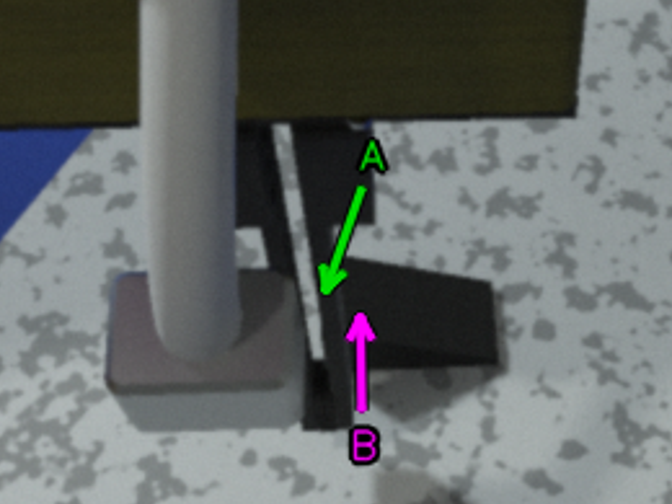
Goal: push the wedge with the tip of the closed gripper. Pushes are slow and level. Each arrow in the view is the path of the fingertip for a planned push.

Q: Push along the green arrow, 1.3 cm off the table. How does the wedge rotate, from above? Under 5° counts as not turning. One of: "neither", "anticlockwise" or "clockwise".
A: anticlockwise
